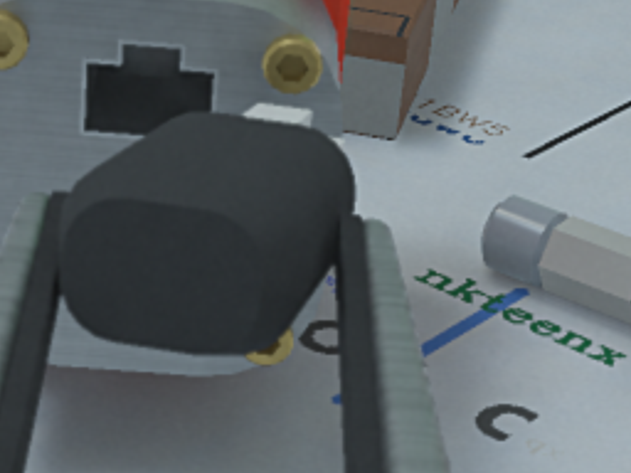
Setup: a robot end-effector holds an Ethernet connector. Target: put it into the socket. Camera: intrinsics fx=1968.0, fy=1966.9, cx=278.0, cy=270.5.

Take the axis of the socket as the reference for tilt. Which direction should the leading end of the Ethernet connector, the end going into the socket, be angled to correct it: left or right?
left
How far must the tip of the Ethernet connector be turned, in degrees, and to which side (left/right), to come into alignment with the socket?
11 degrees, left
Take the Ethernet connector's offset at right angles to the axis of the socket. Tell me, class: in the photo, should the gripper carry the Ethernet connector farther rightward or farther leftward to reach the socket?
It should carry it farther leftward.
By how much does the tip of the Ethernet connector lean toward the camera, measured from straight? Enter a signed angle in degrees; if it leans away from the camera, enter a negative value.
-14°
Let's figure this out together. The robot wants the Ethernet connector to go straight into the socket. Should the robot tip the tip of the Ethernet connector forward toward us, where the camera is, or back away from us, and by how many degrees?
Forward toward us, 14 degrees.
